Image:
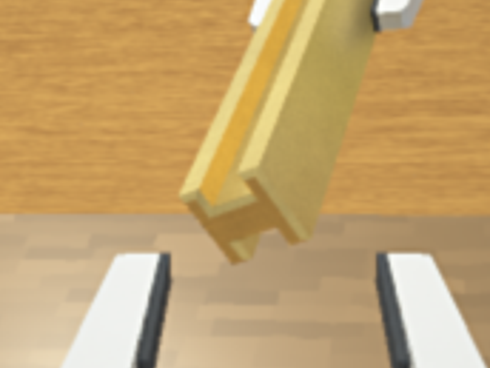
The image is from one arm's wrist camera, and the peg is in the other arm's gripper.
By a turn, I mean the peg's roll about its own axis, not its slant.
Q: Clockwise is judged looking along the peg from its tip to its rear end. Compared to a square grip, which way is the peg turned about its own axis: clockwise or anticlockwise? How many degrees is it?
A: Anticlockwise, 19°

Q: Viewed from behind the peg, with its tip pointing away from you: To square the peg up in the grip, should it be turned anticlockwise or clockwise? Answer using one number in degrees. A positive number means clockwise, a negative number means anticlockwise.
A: -19
